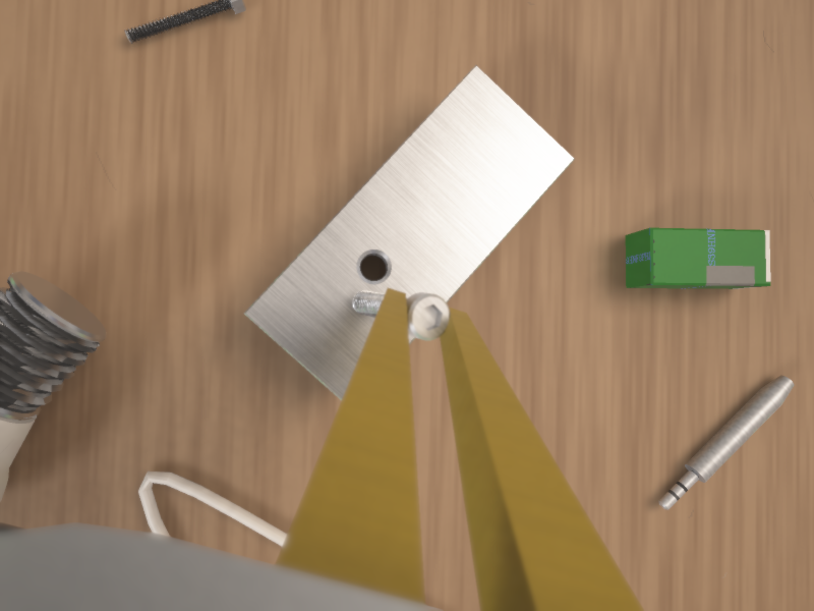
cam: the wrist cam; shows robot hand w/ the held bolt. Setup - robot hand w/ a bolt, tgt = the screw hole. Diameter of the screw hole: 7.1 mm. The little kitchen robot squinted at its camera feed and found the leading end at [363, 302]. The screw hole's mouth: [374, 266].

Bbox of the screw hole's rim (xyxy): [360, 252, 388, 280]
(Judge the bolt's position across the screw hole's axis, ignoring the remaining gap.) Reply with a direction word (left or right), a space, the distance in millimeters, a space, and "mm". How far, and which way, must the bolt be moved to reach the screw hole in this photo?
right 2.8 mm
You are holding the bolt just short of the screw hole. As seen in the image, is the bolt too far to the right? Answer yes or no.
No
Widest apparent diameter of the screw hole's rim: 28 px
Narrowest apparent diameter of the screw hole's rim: 28 px
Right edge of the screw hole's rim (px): [388, 267]
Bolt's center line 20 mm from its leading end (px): [396, 309]
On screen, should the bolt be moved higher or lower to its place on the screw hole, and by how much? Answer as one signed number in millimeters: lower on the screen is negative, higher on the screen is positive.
+9.0 mm
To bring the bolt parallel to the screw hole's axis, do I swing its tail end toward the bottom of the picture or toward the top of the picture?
Up
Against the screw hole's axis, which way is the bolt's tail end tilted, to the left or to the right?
Right
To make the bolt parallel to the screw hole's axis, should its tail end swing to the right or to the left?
Left
